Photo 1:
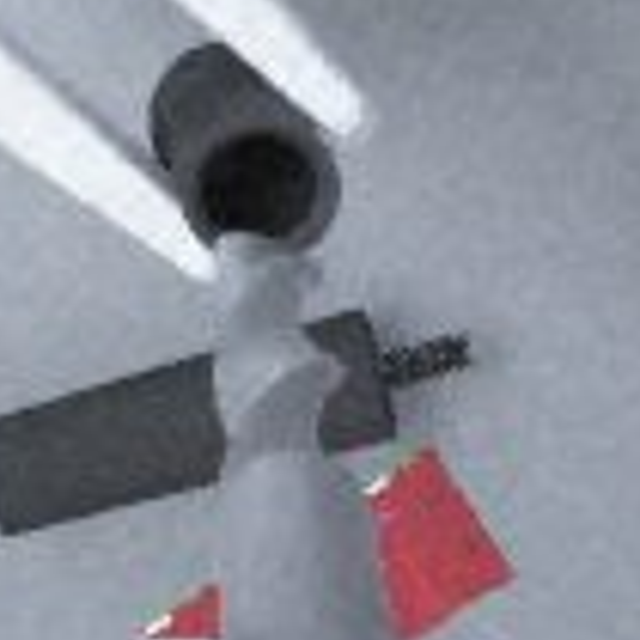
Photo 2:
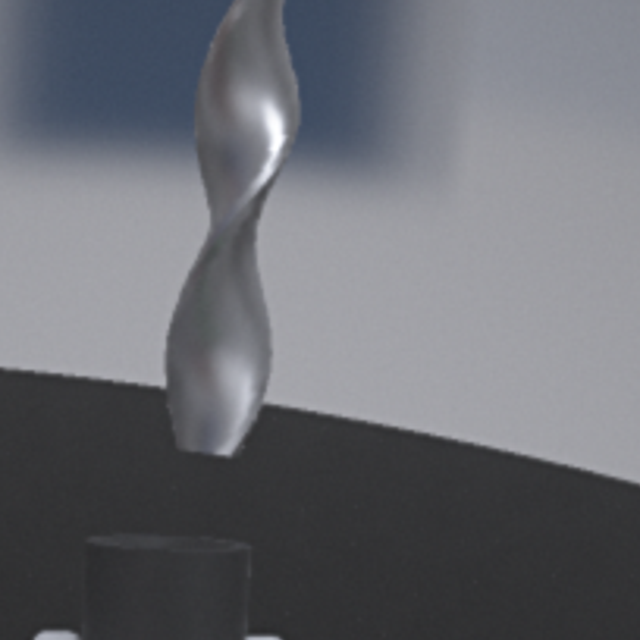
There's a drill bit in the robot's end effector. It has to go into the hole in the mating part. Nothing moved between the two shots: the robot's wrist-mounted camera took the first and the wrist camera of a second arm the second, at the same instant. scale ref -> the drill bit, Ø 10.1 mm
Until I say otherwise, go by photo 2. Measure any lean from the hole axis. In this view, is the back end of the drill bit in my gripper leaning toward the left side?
No

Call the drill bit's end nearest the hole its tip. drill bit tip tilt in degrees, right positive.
-4

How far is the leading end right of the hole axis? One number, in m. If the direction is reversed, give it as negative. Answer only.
0.0033

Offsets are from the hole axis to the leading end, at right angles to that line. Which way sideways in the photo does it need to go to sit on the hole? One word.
left

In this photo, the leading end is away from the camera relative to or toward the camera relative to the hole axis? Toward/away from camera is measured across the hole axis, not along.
Away

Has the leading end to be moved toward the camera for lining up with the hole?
Yes
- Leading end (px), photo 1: (267,262)
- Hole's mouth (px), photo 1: (260,191)
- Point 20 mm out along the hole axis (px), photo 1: (283,246)
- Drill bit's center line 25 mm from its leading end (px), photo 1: (277,357)
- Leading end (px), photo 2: (207,452)
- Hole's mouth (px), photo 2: (168,542)
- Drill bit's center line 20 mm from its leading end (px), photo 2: (231,247)
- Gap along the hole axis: 0.0084 m
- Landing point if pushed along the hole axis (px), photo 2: (203,540)
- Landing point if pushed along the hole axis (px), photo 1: (258,239)

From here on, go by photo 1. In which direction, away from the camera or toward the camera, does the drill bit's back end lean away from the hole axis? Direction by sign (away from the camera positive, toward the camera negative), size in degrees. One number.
0

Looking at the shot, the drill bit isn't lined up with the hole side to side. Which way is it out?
Left
